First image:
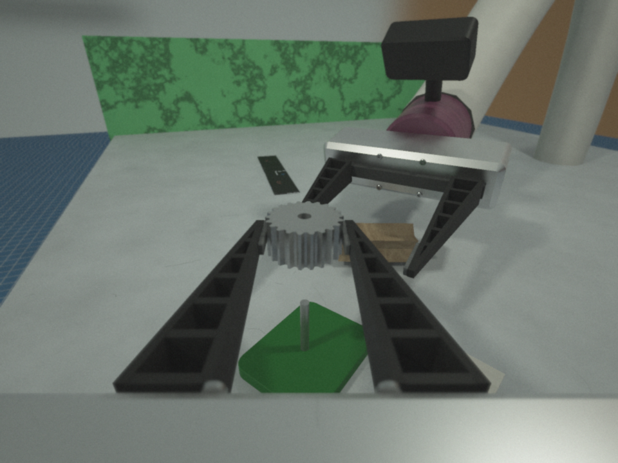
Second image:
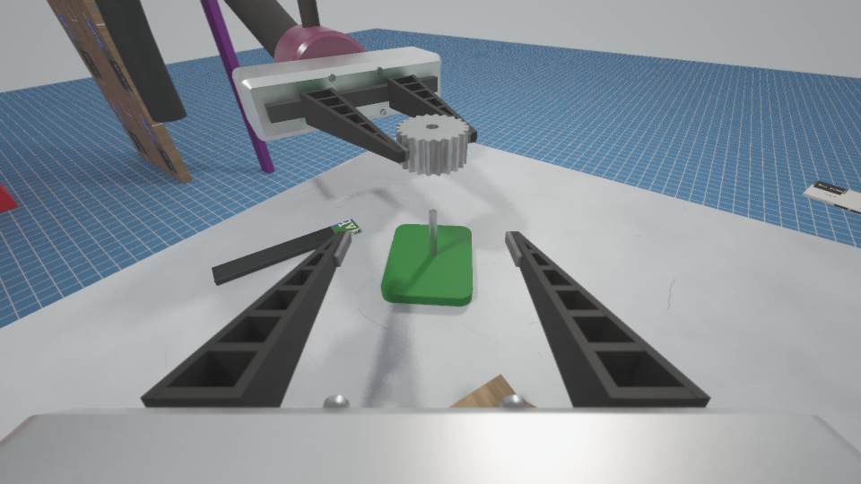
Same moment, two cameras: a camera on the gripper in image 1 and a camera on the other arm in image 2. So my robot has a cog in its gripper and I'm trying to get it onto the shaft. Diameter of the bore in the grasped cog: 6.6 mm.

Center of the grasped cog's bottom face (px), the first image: (304, 249)
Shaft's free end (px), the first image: (304, 302)
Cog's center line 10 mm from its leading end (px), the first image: (304, 231)
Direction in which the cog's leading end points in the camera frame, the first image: [0.00, 0.89, 0.46]
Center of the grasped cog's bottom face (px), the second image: (432, 159)
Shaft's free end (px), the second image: (432, 211)
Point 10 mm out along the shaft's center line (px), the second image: (432, 197)
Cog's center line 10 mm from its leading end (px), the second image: (432, 141)
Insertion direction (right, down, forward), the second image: [0.01, 0.77, 0.64]
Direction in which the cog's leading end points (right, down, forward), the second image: [0.01, 0.77, 0.63]
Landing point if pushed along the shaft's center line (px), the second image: (432, 211)
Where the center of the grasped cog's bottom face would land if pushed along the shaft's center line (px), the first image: (304, 302)

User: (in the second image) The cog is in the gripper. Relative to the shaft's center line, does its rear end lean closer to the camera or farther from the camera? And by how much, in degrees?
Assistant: 0.1° farther

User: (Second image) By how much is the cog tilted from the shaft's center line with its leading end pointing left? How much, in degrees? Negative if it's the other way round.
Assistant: 0.1

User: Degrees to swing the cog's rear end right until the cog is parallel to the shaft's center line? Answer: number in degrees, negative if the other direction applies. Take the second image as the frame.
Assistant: -0.1

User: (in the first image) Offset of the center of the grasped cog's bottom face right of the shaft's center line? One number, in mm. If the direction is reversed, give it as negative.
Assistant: 0
